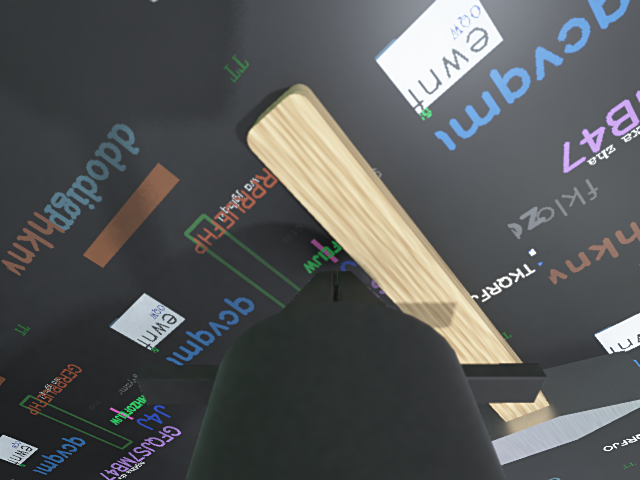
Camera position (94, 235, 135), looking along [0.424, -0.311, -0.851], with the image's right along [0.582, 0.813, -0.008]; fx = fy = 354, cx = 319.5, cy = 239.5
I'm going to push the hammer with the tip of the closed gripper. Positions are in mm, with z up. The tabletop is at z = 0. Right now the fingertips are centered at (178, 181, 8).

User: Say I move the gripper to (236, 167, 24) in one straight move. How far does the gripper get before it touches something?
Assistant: All the way

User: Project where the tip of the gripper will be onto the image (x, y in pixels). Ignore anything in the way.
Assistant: (377, 387)

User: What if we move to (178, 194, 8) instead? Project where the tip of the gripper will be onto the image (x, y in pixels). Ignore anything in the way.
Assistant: (358, 266)

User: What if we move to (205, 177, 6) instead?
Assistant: (357, 314)
